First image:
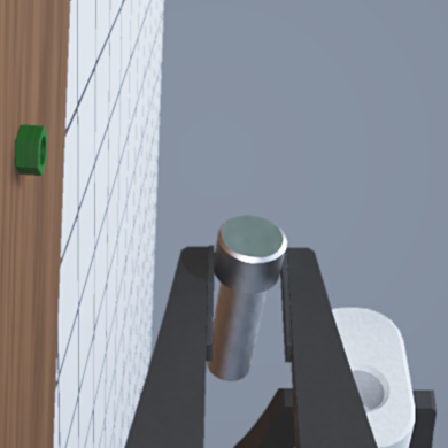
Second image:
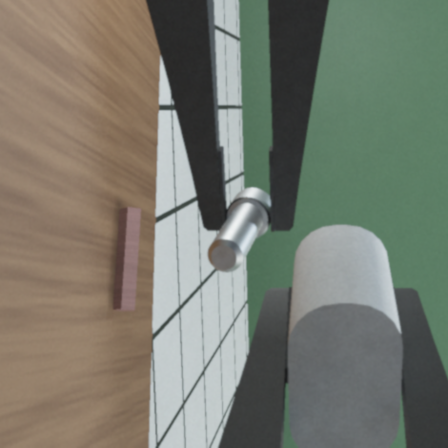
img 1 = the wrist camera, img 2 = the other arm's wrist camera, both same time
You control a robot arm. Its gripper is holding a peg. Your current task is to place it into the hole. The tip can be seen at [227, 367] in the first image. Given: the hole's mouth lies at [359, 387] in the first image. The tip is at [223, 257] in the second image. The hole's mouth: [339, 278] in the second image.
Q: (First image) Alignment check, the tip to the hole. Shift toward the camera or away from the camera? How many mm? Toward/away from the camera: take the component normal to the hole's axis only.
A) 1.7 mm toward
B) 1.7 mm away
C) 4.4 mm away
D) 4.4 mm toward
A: C

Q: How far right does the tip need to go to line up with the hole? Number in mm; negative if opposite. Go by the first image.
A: 24.2

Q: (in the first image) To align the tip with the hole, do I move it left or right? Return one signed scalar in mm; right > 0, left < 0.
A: 24.2

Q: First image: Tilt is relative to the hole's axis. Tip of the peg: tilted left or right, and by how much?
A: Left by 6.1°

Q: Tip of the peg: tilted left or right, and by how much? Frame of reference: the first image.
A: Left by 6.1°

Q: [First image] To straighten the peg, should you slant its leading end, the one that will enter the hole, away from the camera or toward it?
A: away

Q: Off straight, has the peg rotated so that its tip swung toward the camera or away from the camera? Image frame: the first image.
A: Toward the camera
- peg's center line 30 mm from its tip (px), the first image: [250, 245]
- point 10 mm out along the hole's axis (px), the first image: [365, 353]
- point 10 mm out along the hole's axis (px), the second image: [338, 257]
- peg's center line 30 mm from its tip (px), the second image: [252, 210]
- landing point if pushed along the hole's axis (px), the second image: [219, 272]
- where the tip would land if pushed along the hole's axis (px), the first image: [227, 391]

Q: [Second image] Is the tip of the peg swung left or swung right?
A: It's swung left.

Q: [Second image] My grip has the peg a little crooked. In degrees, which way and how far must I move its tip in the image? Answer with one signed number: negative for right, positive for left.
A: -6.8°
